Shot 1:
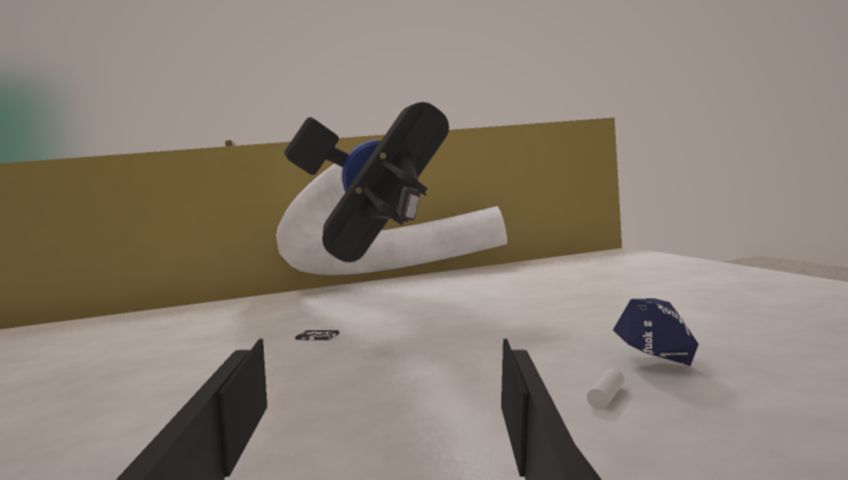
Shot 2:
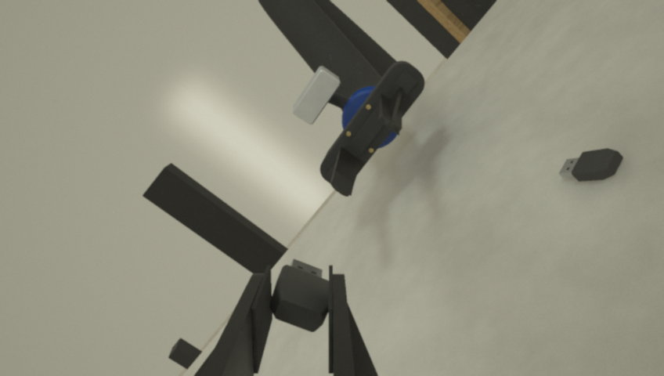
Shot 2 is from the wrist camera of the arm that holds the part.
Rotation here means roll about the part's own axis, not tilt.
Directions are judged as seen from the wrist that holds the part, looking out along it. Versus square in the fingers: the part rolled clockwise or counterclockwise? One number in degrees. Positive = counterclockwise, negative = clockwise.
-22.3

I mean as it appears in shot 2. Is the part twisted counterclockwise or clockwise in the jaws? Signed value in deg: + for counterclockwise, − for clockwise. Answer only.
-22.3
